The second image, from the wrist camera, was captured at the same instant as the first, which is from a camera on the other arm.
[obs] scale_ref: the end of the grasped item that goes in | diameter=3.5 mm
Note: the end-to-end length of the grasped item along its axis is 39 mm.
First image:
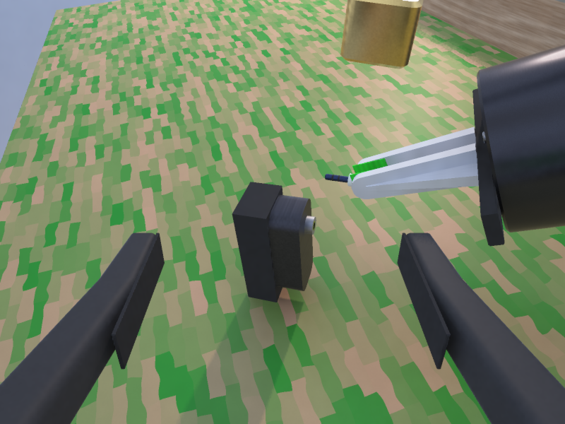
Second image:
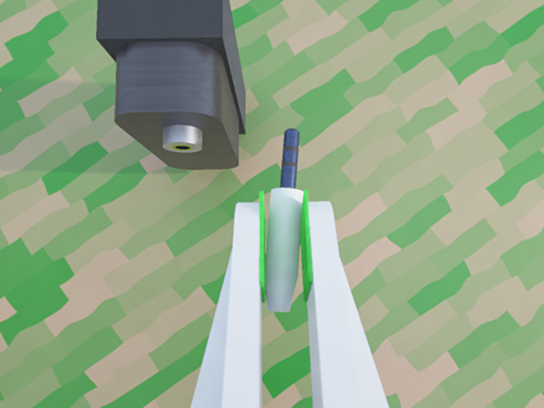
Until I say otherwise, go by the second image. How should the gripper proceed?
Tilt the grasped item's tail end 6 deg right and 2 deg away from the camera, pivoting on its tip. Move the grasped item 26.0 mm left and 16.0 mm away from the camera. Then push it straight in.
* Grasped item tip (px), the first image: (325, 176)
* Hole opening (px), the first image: (314, 225)
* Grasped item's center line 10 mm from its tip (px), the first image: (342, 178)
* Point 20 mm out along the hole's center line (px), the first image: (350, 231)
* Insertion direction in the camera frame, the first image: [-0.95, -0.14, 0.27]
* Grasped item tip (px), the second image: (292, 130)
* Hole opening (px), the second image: (182, 147)
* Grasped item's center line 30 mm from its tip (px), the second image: (281, 266)
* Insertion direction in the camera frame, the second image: [-0.02, -0.99, 0.11]
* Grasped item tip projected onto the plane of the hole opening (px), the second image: (292, 129)
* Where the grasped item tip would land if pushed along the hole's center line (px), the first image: (324, 176)
